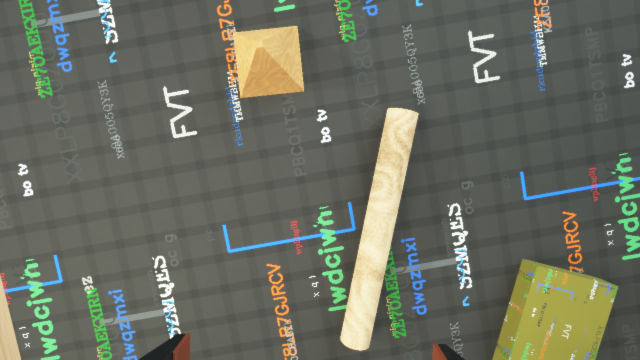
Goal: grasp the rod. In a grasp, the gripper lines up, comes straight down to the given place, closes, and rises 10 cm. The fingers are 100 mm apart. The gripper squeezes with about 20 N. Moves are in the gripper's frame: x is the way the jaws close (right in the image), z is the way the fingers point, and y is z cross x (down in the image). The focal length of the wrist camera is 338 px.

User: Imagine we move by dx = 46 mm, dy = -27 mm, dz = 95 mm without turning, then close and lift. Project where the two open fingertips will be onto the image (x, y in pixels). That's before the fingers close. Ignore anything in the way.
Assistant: [311, 234] and [455, 240]

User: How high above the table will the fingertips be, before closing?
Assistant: 24 mm

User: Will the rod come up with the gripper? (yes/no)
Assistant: no

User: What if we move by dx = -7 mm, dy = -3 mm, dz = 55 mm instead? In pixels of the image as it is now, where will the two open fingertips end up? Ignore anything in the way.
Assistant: [214, 287] and [388, 294]

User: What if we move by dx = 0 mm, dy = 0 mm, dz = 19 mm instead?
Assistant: [205, 324] and [418, 332]
